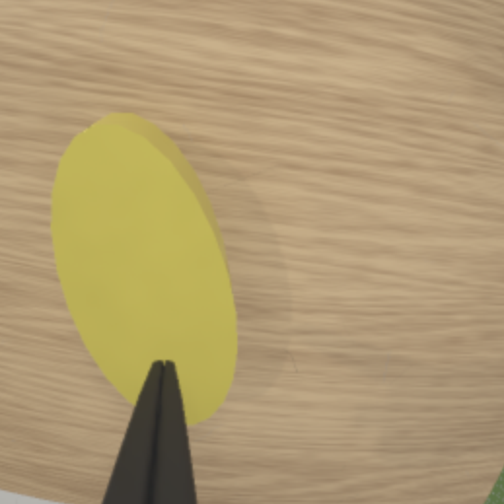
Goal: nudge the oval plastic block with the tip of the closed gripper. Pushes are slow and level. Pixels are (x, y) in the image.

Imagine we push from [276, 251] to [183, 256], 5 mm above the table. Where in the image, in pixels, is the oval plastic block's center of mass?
[150, 272]

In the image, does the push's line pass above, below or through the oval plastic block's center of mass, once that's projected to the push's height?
Through it

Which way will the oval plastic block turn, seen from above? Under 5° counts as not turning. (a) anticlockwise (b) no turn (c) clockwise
b
